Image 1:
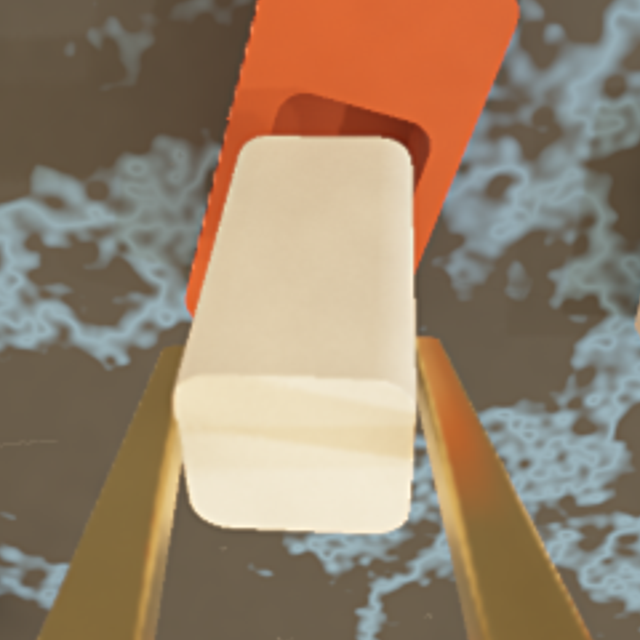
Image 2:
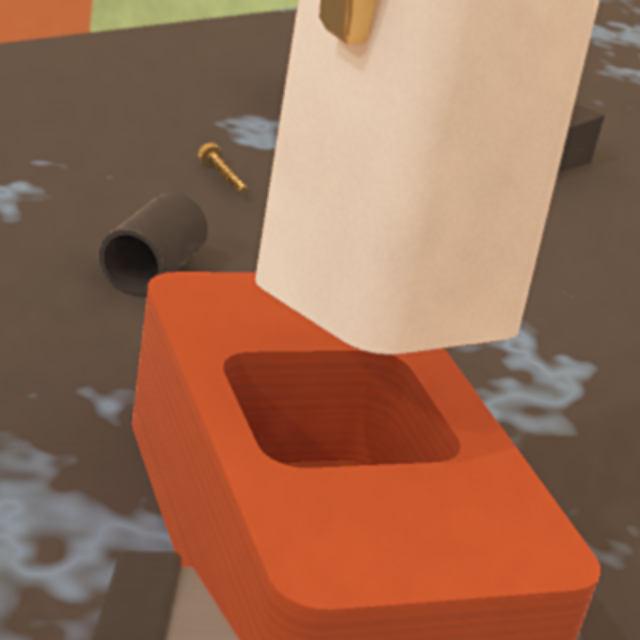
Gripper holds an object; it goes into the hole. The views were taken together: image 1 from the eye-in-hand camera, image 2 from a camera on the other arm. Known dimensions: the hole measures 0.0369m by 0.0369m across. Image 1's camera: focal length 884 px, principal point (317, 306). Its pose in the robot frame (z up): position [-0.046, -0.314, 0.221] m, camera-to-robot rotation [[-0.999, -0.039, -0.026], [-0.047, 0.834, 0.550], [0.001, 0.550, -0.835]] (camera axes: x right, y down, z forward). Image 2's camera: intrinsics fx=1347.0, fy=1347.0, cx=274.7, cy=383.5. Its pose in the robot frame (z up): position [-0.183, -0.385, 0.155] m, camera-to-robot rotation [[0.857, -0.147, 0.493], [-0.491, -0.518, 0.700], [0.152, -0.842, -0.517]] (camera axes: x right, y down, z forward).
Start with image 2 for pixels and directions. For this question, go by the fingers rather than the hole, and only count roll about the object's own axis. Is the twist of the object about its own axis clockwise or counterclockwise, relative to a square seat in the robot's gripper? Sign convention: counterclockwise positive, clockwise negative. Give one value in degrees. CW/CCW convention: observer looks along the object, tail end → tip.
0
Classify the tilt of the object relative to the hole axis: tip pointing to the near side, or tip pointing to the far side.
Near side
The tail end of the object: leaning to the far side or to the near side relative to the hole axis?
Far side
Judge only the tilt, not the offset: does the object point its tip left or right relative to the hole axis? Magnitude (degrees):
1° right
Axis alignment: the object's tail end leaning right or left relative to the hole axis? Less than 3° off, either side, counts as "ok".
ok
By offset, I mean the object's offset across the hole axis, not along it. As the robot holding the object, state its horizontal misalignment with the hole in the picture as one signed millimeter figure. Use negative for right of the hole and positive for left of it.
-4.3 mm
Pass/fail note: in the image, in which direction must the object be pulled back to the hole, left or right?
Left
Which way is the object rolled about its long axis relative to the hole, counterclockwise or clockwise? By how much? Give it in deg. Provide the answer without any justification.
17° counterclockwise
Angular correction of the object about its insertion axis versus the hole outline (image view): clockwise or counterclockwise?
clockwise
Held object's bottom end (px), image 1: (325, 210)
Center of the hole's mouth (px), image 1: (339, 179)
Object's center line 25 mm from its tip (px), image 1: (316, 282)
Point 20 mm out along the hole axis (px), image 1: (341, 219)
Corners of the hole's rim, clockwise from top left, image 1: (284, 85), (439, 129), (387, 262), (244, 226)
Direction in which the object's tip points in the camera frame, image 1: [0.07, -0.64, 0.77]
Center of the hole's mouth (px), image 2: (339, 404)
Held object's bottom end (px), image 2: (385, 305)
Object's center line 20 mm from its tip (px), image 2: (408, 193)
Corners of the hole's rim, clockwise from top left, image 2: (214, 352), (398, 349), (473, 461), (269, 469)
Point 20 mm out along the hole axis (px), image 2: (359, 306)
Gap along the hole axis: 21.0 mm
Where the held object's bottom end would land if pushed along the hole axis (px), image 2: (362, 408)
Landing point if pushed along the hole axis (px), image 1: (324, 169)
